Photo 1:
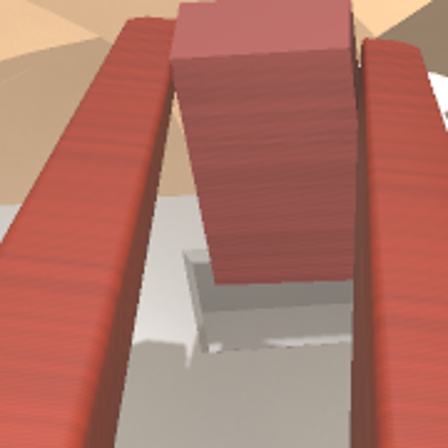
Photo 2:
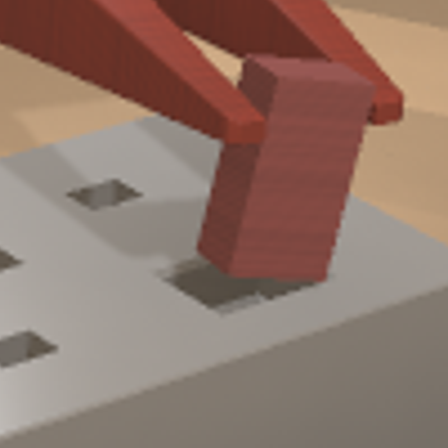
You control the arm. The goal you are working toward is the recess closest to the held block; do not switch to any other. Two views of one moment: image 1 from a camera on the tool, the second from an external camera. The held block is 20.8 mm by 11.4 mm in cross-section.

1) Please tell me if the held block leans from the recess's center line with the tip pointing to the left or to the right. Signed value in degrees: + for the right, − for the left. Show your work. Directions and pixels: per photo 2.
Tip at [260, 266]
30 mm back along its center line: [300, 108]
If it were straight, that would be at [277, 112]
The difference has a component of 22.9 px to the right
At about 5.75 px/mm, that's 22.9 / 5.75 = 4.0 mm
Its rear end leans asin(4.0 / 30) = 8° that way, so its tip points to the left
Answer: -8
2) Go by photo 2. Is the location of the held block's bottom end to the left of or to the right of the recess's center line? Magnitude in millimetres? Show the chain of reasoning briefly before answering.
Tip at [260, 266], recess at [243, 275]
Gap along the axis ≈ 3.6 mm
Pushed straight in, it lands at [258, 284]
Its miss has a component of 15.5 px to the right
Scale that way ≈ 5.65 px/mm
Offset = 15.5 / 5.65 = 2.7 mm
Answer: 2.7 mm right
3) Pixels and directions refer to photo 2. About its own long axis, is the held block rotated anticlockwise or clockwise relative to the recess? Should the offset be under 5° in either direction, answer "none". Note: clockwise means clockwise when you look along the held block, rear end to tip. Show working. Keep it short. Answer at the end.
Across its tip, its midline runs from [211, 263] to [308, 269]
Matched to the recess, that would run from [219, 269] to [299, 263]
So it's rolled about 14° clockwise
Answer: clockwise
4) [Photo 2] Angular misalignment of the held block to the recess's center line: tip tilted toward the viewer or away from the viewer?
toward
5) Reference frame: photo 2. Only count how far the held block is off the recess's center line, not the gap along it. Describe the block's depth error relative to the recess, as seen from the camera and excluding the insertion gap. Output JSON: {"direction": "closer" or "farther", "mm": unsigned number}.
{"direction": "closer", "mm": 2.9}
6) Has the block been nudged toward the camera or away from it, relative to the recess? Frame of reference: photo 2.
Toward it
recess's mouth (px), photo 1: [297, 292]
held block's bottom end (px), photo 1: [296, 251]
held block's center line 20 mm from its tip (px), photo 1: [278, 136]
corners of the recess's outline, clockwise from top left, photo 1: [192, 255], [377, 244], [408, 330], [210, 344]
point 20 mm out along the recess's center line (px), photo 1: [312, 174]
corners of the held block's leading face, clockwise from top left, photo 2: [195, 251], [291, 256], [325, 281], [227, 276]
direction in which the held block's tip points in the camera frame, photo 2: [-0.21, 0.96, 0.18]
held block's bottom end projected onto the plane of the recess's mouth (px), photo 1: [293, 271]
